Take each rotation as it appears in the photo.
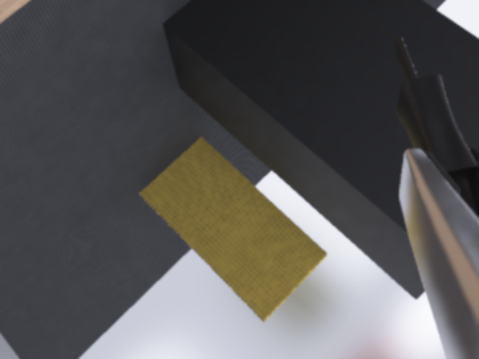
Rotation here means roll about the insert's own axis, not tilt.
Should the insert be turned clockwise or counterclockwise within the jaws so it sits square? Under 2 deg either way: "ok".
clockwise

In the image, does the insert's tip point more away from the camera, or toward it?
away
